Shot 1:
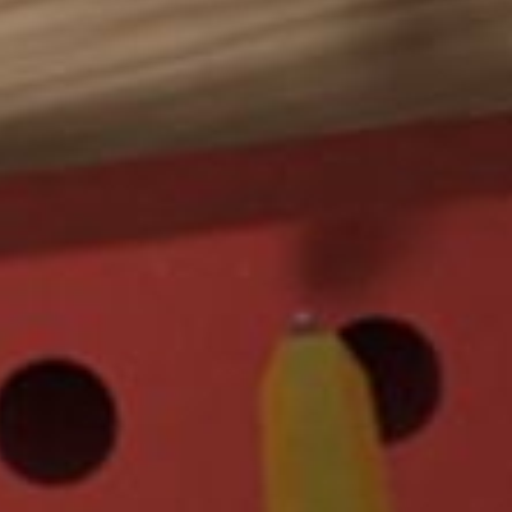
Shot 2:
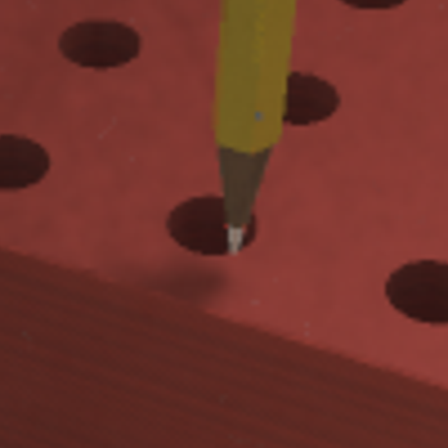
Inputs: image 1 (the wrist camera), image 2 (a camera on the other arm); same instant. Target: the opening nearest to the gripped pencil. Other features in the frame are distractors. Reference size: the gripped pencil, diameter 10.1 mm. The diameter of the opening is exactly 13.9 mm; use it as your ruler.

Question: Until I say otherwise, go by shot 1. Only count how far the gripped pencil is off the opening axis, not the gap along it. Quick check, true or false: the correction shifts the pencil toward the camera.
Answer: False

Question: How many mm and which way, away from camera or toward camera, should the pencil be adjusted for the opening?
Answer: 9.4 mm away from the camera.

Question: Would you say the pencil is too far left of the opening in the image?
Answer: Yes
